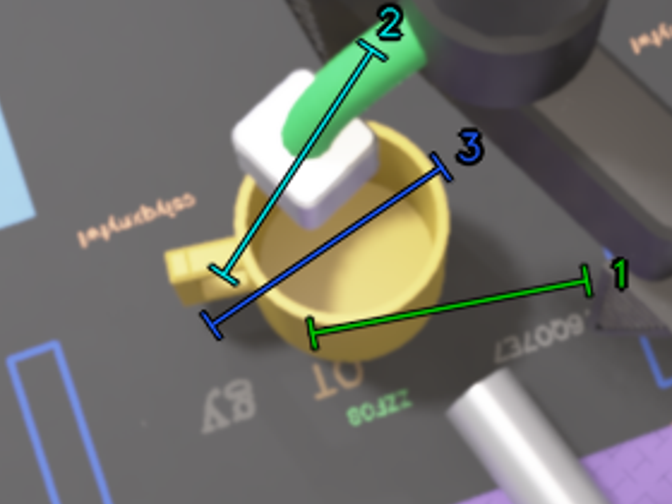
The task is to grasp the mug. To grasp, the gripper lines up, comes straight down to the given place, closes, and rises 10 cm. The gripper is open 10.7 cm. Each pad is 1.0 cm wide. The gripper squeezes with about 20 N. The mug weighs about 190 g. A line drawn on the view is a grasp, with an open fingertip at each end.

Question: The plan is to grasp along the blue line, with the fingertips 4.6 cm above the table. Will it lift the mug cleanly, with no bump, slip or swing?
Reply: Yes
